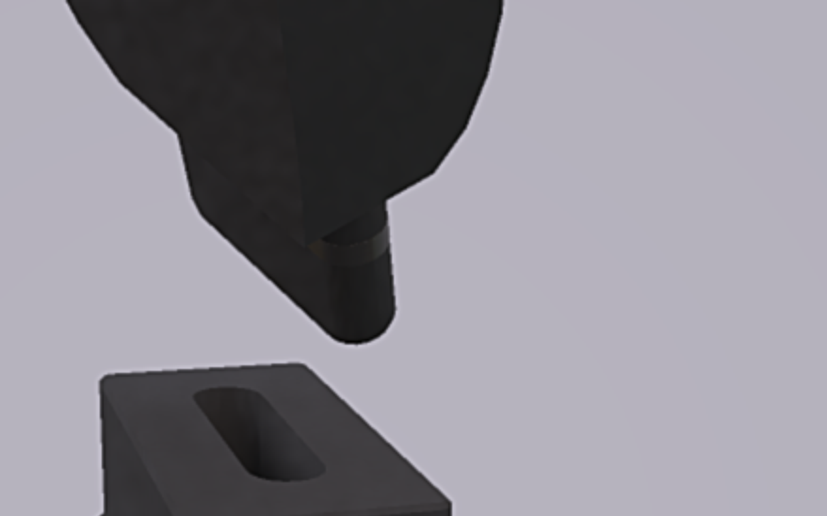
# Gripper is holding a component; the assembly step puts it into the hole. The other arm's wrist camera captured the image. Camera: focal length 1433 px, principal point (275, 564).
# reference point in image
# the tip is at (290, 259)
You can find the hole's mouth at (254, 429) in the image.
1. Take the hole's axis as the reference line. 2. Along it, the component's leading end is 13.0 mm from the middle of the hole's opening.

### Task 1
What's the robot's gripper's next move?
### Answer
Tilt the component's back end 8° right and 31° to the far side, pivoting on its tip. Twist it 17° clockwise, as seen from its back end. Shift the component 2.6 mm left and 1.7 mm to the near side. Then guide it straight in.

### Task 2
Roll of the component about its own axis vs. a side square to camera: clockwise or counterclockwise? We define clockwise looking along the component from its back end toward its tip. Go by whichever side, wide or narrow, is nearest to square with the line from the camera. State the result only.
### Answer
Counterclockwise

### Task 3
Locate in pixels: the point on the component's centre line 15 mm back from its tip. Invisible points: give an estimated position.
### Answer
(262, 92)

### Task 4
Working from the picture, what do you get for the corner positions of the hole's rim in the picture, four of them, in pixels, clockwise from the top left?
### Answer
(186, 390), (253, 385), (336, 477), (255, 483)

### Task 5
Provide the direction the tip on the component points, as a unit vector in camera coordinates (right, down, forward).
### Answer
[0.13, 0.58, 0.80]

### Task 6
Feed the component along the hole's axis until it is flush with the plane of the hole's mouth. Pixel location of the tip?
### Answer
(287, 423)
